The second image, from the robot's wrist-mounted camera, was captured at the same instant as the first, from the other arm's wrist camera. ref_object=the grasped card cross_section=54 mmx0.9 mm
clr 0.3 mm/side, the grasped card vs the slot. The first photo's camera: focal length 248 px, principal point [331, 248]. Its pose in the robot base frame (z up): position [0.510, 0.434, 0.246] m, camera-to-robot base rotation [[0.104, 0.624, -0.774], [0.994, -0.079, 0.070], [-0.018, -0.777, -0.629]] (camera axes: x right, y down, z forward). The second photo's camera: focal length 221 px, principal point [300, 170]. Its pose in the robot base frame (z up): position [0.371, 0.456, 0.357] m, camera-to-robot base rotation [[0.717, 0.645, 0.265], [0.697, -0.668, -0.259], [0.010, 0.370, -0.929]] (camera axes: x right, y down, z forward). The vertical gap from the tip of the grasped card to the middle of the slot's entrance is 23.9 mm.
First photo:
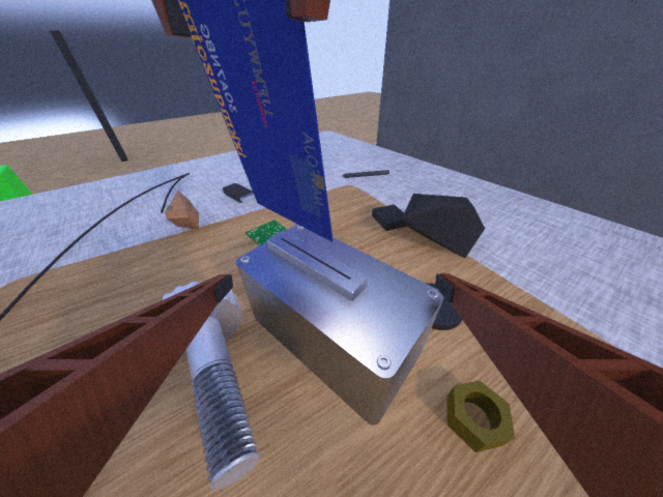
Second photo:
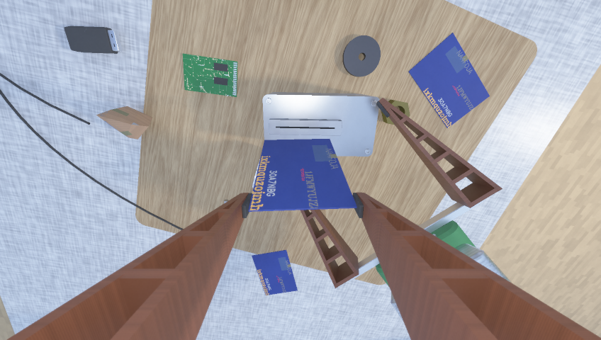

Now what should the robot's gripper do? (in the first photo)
Swing the grasped card's back end 6° right and 8° away from the camera, pivoting on its leading end. Shift the grasped card 9 mm right and 2 mm towards the camera. Then slide it straight in.
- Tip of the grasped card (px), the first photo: [291, 220]
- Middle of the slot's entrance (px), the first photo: [312, 256]
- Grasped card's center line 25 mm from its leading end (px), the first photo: [279, 177]
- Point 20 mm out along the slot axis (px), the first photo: [309, 227]
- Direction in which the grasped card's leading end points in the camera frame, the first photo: [0.10, 0.67, 0.74]
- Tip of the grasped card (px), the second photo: [297, 139]
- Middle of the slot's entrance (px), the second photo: [305, 127]
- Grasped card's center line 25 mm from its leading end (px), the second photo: [298, 153]
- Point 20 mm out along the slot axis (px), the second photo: [306, 132]
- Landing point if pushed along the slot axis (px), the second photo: [297, 133]
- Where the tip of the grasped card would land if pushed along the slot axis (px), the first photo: [296, 256]
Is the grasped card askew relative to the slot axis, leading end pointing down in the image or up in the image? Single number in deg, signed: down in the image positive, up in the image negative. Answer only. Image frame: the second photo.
-10
